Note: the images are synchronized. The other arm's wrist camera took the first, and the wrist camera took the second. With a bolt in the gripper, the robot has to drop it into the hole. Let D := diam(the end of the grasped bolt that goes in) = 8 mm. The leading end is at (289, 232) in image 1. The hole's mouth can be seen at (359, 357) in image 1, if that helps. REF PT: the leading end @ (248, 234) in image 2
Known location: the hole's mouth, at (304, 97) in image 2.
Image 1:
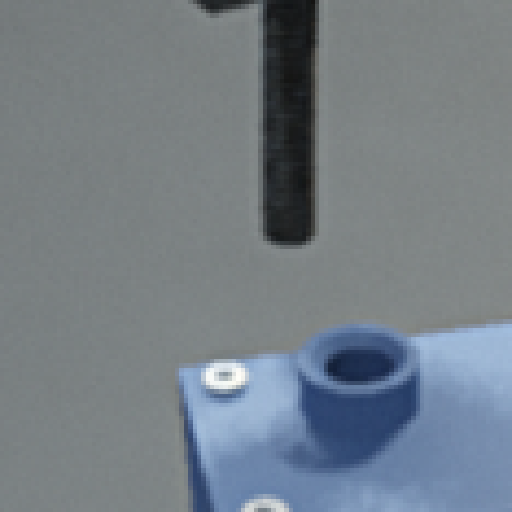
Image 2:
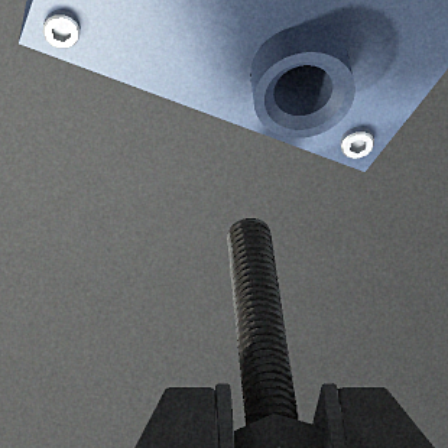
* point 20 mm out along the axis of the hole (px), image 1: (354, 226)
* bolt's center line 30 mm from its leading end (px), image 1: (288, 44)
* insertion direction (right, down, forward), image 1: [-0.04, 0.81, 0.58]
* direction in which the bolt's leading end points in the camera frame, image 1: [-0.09, 0.77, 0.63]
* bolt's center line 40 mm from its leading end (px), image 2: (270, 407)
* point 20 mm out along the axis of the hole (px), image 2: (319, 180)
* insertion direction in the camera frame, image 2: [0.00, -0.79, 0.62]
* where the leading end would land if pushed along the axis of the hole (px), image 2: (247, 218)
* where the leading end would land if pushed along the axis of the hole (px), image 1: (290, 256)
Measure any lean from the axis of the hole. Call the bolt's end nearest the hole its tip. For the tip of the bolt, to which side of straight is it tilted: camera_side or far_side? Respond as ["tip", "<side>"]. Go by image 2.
["tip", "far_side"]
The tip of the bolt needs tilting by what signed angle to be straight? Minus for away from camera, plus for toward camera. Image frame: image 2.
+4.6°
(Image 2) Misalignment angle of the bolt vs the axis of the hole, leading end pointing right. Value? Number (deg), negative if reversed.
-1.3
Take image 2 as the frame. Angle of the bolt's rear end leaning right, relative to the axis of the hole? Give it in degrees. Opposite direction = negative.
1.3
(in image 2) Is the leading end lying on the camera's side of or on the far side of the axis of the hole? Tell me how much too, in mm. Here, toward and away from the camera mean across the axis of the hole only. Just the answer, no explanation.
far side, 24.2 mm
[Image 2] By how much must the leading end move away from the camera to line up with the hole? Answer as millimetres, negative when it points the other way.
-24.2
